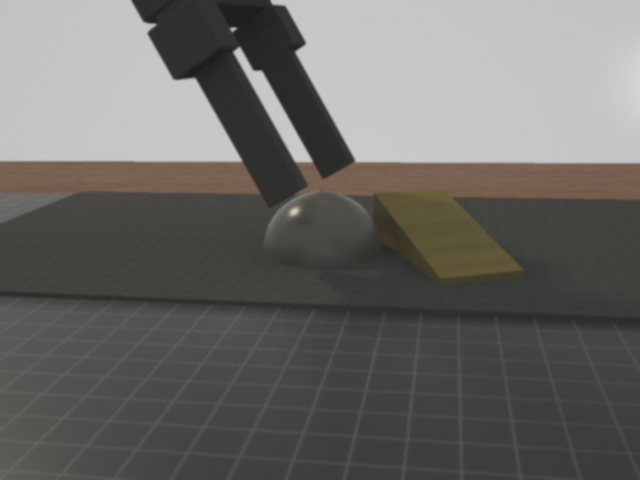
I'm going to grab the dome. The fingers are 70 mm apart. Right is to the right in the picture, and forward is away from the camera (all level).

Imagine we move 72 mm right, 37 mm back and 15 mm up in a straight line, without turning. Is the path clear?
Yes.
